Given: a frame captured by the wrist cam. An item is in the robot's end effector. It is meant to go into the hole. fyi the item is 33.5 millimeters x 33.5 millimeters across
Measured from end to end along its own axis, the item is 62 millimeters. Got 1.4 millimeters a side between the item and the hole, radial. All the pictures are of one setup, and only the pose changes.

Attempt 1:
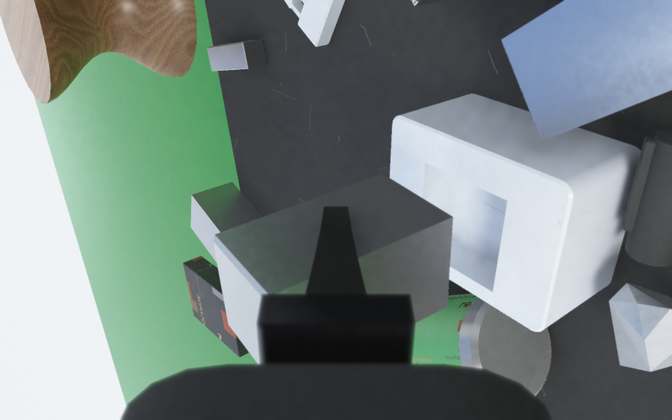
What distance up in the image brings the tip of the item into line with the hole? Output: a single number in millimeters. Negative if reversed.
-2

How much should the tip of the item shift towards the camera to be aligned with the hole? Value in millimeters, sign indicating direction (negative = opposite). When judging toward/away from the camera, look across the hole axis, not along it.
-7

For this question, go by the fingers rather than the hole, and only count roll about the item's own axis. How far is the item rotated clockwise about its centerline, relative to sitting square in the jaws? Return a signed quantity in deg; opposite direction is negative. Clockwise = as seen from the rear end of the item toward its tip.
0.1
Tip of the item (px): (417, 237)
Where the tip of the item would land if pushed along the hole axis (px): (468, 214)

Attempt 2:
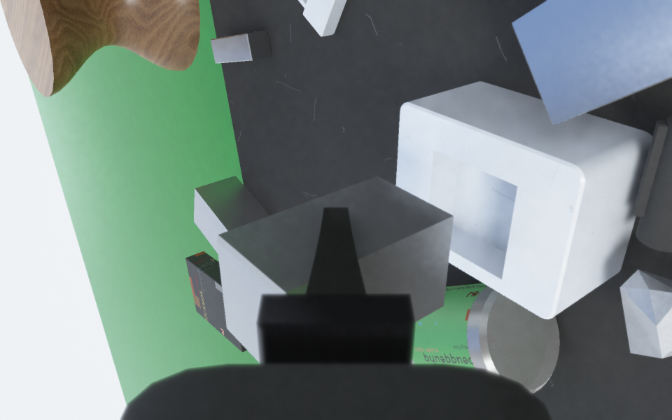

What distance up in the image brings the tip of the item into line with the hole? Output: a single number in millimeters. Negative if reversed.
0

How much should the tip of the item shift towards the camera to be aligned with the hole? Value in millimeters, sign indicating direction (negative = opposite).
0

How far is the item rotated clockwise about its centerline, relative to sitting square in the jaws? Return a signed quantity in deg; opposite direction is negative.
0.0
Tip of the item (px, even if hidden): (412, 238)
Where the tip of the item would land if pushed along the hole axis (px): (467, 213)

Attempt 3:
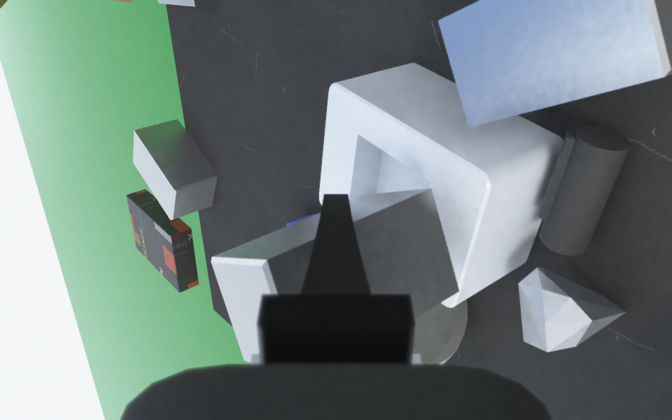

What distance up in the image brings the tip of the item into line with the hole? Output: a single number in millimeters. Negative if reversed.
16

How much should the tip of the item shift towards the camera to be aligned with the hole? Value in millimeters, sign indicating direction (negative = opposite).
-15

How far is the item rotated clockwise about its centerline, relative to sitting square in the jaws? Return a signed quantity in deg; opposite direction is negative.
-26.1
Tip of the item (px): (411, 239)
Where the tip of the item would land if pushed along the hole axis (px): (429, 230)
